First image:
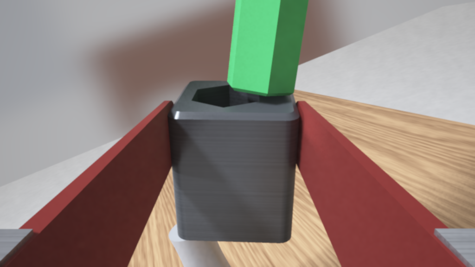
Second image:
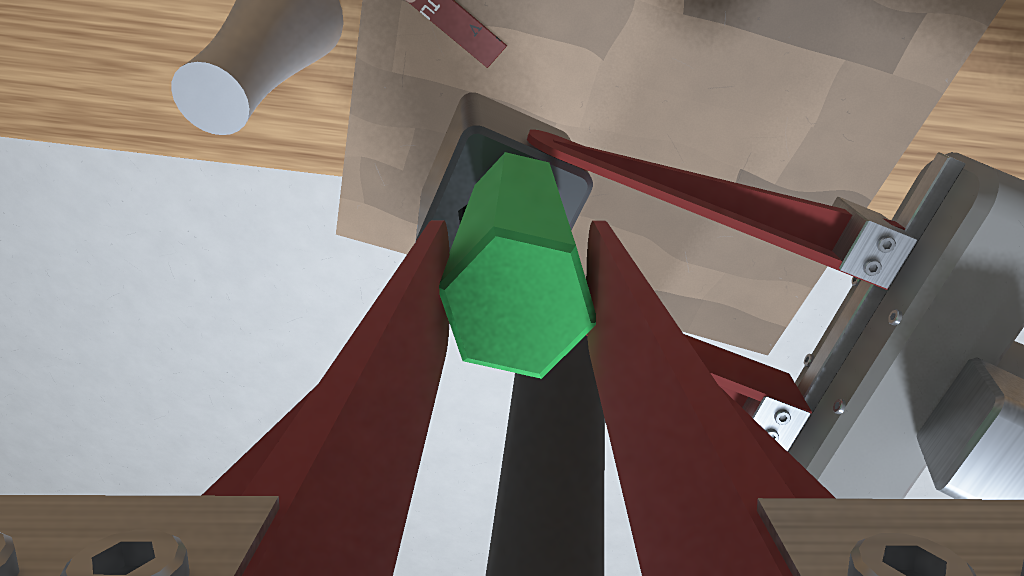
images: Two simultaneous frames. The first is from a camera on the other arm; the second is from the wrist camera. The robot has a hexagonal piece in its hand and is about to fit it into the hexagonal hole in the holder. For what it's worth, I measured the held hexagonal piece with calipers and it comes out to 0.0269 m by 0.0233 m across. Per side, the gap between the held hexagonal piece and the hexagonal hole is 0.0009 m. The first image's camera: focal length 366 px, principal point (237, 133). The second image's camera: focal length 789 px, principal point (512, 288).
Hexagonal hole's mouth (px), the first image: (226, 95)
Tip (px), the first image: (259, 90)
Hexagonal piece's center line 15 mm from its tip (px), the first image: (264, 50)
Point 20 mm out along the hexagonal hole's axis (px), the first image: (225, 42)
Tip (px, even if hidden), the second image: (518, 194)
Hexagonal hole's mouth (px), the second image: (501, 228)
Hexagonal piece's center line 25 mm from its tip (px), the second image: (518, 209)
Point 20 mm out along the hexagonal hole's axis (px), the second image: (504, 252)
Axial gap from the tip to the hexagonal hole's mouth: 2.2 mm
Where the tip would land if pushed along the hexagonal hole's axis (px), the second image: (517, 192)
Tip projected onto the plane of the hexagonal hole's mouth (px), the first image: (259, 95)

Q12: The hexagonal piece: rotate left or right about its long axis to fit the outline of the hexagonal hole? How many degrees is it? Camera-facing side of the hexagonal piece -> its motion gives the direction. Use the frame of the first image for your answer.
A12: 11.2 deg left

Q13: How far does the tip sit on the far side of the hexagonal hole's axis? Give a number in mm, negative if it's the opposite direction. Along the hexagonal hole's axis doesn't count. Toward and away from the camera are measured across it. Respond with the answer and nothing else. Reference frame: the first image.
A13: -0.5

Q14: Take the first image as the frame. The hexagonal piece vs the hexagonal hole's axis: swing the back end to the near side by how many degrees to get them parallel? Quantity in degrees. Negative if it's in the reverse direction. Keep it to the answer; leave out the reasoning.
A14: 7.5

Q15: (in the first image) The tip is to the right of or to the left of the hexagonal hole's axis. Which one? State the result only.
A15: Right

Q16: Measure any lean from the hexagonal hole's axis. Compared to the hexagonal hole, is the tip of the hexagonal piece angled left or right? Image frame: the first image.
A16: Left.

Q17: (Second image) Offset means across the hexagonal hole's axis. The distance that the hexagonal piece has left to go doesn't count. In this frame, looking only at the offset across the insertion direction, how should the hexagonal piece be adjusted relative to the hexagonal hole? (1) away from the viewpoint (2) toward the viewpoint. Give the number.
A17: 1

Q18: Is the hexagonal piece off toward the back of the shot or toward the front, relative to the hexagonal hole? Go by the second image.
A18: Toward the front
